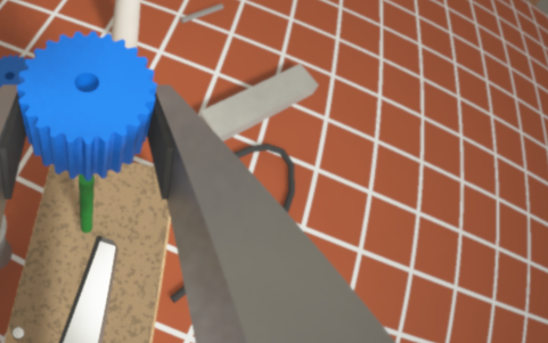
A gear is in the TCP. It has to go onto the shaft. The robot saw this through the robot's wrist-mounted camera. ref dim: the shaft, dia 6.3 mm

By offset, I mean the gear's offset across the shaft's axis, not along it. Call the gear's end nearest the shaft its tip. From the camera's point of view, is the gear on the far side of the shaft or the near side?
The near side
